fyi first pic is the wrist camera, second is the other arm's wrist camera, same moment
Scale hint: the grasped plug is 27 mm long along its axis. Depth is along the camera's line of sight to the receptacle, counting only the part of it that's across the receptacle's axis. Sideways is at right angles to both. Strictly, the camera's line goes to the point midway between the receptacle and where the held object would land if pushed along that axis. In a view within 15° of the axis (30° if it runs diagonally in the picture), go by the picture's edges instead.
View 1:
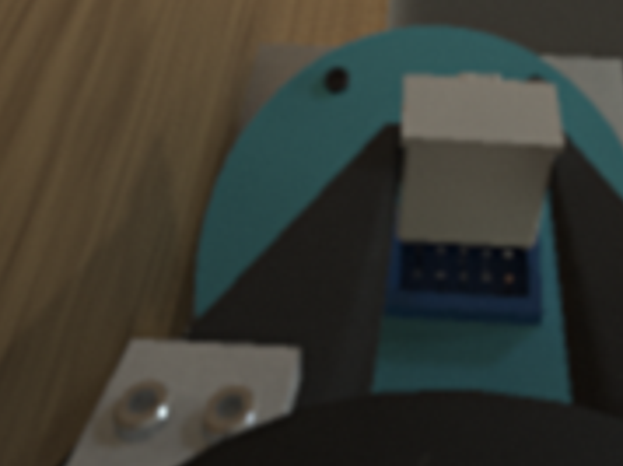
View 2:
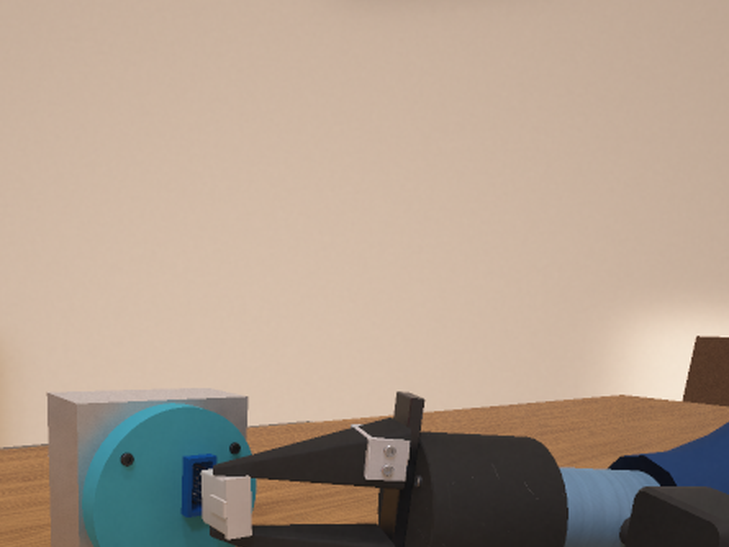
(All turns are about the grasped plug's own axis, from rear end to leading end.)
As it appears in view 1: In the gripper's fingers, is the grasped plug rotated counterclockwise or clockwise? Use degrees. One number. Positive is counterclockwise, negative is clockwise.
3

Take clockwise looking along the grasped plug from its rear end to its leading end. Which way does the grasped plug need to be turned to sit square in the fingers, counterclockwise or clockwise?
clockwise

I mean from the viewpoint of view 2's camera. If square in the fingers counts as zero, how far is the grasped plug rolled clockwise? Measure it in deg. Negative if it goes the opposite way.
-3
